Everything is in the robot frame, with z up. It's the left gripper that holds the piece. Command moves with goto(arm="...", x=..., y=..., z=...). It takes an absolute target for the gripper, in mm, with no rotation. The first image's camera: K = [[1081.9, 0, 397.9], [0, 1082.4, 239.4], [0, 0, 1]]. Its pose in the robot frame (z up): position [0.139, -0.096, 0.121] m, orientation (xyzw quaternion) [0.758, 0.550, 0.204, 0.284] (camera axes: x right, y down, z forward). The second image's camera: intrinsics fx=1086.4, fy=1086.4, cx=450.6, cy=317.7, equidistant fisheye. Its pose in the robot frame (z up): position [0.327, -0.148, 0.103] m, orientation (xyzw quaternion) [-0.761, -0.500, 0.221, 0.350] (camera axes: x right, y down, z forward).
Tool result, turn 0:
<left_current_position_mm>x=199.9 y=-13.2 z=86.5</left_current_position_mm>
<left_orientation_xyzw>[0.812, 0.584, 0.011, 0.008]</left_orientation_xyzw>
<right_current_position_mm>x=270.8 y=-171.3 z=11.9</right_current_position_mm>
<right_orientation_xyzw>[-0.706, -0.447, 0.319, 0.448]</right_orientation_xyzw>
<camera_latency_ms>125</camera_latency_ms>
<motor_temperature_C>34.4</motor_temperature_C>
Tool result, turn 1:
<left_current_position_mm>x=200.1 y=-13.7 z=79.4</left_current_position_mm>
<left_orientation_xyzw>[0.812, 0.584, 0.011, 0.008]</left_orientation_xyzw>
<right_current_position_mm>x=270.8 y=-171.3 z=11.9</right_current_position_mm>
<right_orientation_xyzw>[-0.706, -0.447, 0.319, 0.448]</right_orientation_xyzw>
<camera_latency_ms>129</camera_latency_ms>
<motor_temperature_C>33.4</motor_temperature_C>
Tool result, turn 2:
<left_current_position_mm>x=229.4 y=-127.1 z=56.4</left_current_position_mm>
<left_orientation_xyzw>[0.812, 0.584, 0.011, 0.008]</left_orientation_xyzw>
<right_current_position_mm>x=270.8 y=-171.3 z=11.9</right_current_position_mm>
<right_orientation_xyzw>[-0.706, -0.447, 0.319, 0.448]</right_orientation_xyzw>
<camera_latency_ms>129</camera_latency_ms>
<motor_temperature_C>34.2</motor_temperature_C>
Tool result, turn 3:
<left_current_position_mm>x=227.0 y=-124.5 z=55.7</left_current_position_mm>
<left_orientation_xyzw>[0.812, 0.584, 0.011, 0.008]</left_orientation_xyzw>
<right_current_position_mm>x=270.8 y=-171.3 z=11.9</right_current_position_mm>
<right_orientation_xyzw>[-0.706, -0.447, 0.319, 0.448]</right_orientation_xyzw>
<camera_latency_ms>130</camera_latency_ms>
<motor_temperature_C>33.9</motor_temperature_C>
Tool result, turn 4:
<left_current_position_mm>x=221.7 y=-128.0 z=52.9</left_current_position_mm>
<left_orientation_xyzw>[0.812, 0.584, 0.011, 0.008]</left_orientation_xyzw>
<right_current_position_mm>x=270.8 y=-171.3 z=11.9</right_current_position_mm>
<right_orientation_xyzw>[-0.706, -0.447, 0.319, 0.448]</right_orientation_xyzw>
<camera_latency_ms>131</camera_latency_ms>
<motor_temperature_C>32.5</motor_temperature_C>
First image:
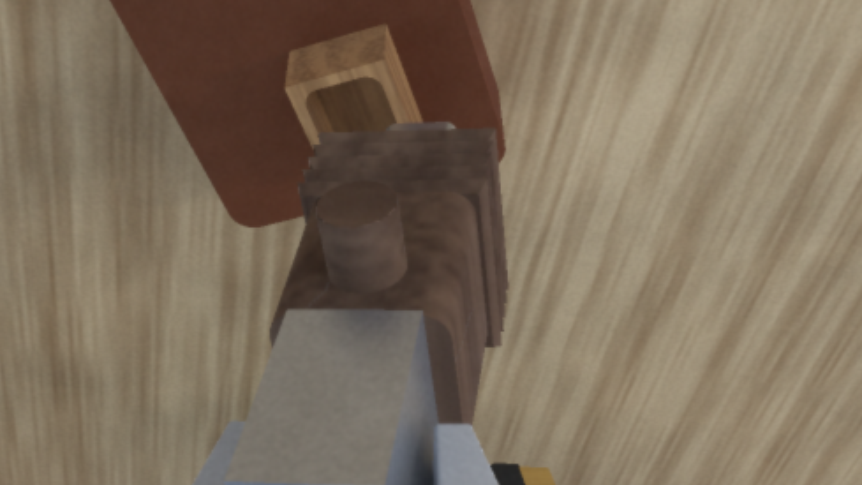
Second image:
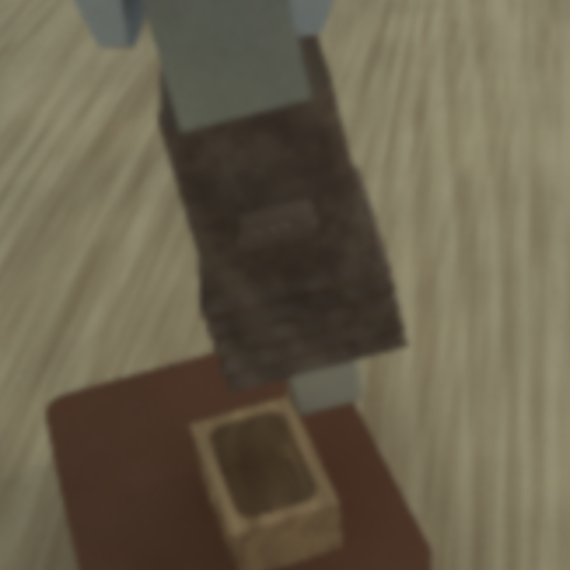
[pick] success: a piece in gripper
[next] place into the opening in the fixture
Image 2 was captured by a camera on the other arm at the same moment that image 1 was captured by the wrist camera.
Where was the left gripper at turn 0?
x=199.9 y=-13.2 z=86.5
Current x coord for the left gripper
221.7 mm
